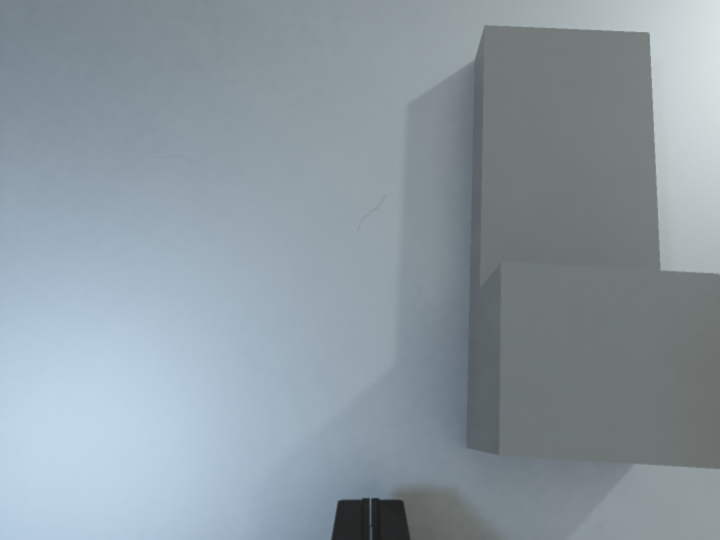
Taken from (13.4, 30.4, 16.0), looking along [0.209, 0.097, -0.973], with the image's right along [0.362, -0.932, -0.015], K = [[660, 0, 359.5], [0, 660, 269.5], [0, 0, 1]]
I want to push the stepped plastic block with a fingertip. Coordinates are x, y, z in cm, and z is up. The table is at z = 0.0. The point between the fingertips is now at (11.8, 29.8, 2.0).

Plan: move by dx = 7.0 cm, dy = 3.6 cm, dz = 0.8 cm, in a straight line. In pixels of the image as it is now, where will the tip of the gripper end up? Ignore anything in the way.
(330, 130)

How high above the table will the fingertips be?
2.8 cm

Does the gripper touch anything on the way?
No.
